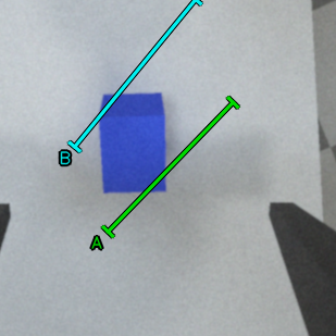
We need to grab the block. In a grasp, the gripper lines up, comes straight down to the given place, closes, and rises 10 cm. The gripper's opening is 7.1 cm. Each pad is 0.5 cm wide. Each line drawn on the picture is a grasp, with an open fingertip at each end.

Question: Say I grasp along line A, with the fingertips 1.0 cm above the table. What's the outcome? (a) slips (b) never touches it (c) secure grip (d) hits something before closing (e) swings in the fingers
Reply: a
